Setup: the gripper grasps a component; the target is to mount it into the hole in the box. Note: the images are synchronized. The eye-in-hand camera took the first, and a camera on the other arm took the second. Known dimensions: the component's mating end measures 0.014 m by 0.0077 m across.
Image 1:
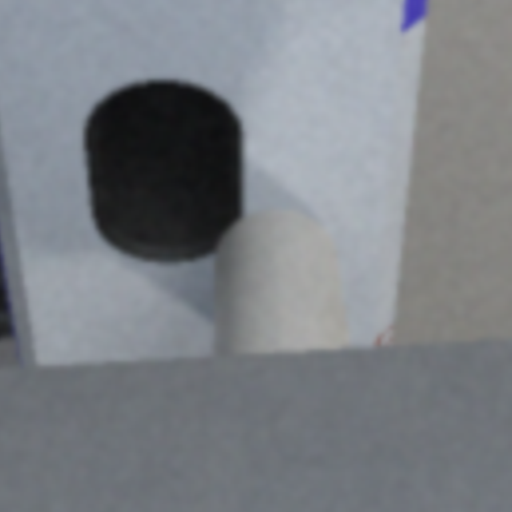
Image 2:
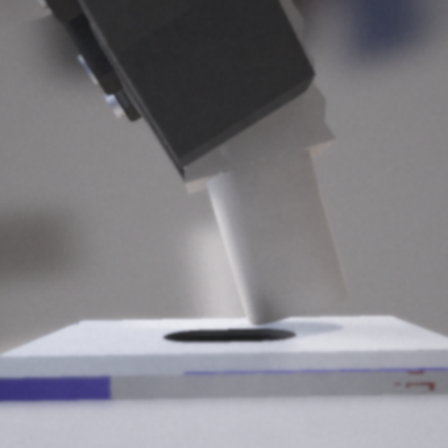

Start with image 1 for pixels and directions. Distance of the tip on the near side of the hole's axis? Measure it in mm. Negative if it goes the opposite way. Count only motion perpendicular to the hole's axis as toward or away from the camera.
-9.1

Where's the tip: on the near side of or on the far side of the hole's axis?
far side

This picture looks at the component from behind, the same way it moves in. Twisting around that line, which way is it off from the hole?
Counterclockwise.

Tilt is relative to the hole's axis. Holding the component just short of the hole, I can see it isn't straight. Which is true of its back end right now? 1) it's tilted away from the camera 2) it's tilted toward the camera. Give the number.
2

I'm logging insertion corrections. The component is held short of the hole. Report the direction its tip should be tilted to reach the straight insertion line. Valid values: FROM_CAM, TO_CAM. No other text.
TO_CAM

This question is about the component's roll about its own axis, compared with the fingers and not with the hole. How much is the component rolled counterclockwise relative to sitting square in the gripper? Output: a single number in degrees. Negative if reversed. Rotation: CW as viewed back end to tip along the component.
0

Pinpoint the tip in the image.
(278, 298)

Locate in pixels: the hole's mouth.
(166, 176)

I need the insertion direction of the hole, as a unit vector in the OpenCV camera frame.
[-0.06, -0.61, 0.79]

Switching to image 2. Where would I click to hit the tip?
(299, 310)

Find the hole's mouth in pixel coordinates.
(229, 334)

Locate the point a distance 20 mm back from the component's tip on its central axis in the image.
(256, 163)

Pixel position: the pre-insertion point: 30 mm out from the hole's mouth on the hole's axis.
(224, 71)

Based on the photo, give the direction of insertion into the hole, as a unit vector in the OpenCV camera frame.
[0.02, 1.00, 0.07]

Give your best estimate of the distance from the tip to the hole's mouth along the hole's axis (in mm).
1.9 mm

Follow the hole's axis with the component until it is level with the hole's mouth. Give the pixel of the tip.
(299, 324)

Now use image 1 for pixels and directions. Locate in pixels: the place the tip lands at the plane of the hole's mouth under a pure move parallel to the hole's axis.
(277, 275)

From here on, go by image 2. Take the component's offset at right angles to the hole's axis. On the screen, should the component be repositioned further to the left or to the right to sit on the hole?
It should be repositioned further to the left.
